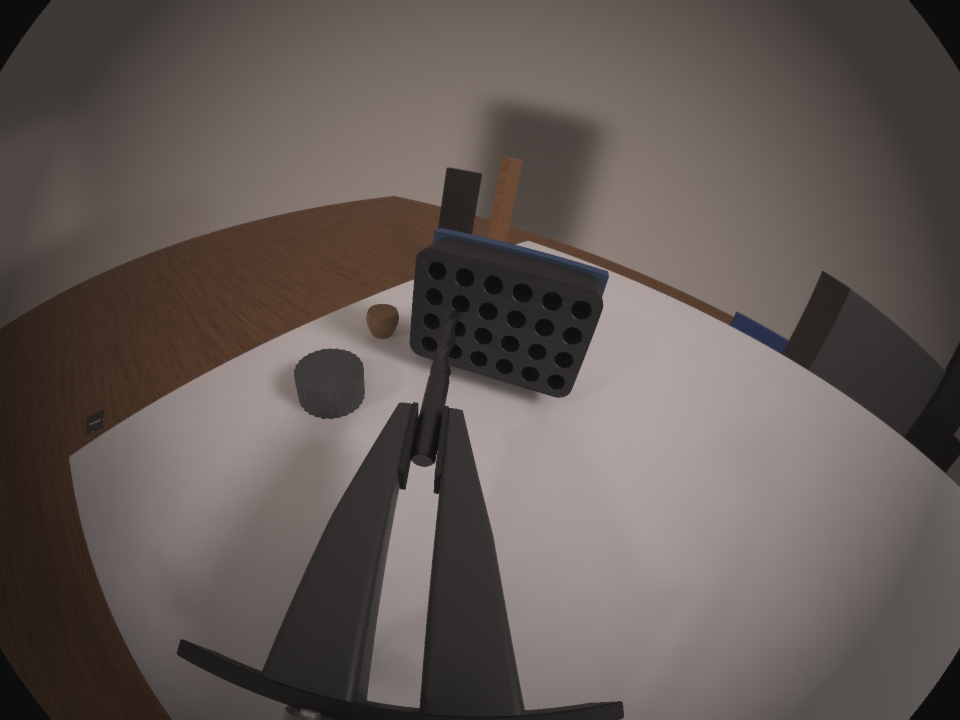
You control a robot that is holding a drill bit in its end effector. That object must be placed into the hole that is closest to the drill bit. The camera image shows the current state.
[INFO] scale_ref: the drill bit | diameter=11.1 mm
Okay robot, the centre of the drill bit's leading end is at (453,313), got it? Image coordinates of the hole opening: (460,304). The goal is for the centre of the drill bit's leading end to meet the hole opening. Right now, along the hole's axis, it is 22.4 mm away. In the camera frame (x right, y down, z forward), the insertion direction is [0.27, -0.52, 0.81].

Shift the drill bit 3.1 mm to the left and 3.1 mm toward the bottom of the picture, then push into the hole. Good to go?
Not yet. Swing the drill bit's back end 12° to the left and 7° toward the top of the picture, pivoting on its leading end. Then make that move, and slide it straight in.

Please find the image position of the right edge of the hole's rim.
(469,305)

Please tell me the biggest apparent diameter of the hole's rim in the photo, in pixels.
19 px

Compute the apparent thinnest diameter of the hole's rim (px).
16 px

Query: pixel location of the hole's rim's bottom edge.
(460,313)

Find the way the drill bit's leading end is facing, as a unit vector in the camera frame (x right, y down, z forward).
[0.06, -0.64, 0.77]

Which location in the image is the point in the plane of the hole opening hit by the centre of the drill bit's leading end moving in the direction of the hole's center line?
(464,301)
